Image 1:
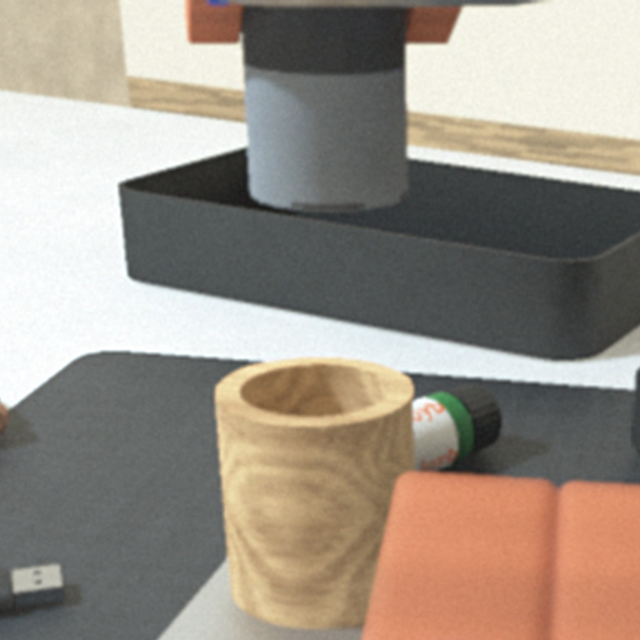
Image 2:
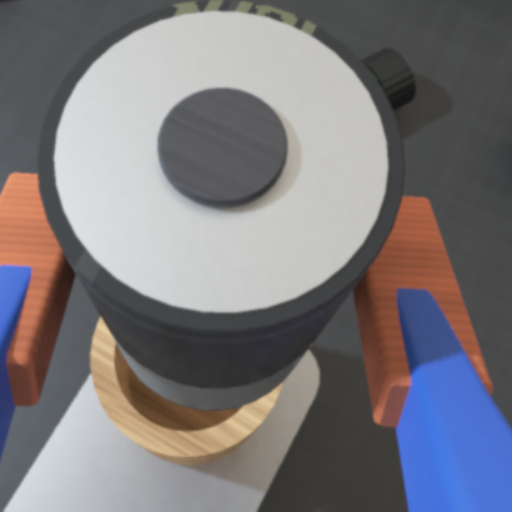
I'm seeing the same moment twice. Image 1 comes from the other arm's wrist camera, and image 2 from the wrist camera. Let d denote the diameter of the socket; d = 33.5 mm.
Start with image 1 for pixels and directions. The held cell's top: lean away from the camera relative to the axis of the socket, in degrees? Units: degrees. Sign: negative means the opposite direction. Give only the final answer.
0.0

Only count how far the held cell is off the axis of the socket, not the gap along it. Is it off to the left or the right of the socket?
right

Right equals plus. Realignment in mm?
-5 mm
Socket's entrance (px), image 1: [315, 389]
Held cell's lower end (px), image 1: [330, 193]
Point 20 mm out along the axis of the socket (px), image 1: [311, 302]
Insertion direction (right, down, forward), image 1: [-0.04, 0.89, 0.44]
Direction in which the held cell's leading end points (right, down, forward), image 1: [-0.04, 0.89, 0.44]
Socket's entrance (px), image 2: [188, 354]
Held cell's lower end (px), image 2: [213, 310]
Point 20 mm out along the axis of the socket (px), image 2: [186, 336]
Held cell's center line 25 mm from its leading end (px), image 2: [215, 266]
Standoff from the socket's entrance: 44 mm
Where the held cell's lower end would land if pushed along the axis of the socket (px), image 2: [210, 355]
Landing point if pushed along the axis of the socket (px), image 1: [337, 387]
